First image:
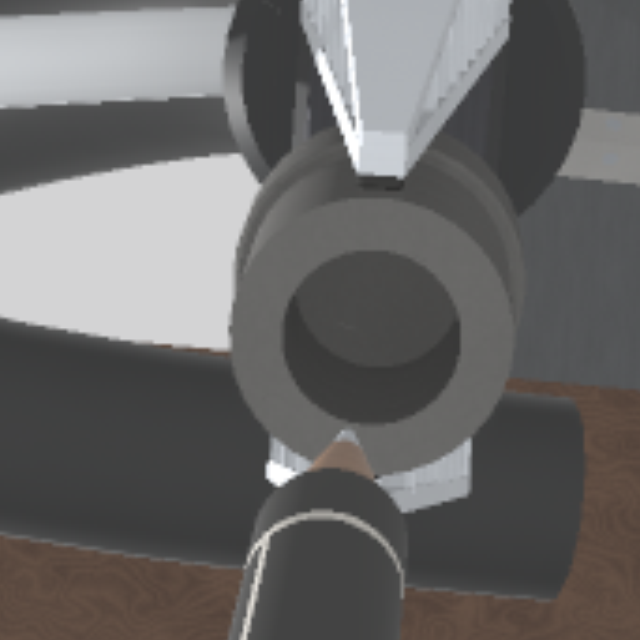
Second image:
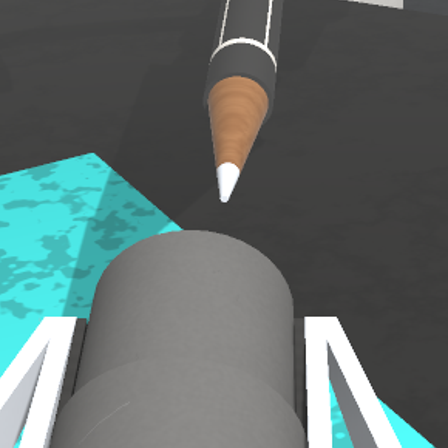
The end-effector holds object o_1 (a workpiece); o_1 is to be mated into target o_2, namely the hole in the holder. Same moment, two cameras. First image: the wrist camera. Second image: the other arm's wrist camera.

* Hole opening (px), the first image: [371, 338]
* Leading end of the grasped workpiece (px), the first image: [348, 435]
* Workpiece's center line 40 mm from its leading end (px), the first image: [322, 593]
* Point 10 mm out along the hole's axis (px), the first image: [368, 362]
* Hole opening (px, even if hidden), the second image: [193, 312]
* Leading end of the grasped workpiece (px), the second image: [224, 198]
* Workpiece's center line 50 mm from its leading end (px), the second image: [246, 42]
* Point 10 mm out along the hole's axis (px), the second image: [197, 265]
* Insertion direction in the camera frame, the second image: [0.00, 0.47, -0.88]
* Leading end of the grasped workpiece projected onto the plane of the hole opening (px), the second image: [217, 306]
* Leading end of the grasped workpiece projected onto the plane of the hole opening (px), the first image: [358, 370]

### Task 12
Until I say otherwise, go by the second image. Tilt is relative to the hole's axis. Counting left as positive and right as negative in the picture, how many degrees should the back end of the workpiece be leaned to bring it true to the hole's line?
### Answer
2°

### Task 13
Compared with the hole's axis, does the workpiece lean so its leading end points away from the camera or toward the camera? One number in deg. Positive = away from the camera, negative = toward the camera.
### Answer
+1

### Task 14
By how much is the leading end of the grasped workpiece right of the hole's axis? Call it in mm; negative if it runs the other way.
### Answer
+3.1

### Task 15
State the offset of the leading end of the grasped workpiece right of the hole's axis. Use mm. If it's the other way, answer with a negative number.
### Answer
+3.1

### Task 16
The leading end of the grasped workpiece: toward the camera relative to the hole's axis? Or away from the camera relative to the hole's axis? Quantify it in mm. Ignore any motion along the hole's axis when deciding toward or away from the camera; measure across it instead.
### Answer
Toward, 1.3 mm

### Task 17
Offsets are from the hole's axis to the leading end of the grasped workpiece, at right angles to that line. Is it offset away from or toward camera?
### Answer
Toward
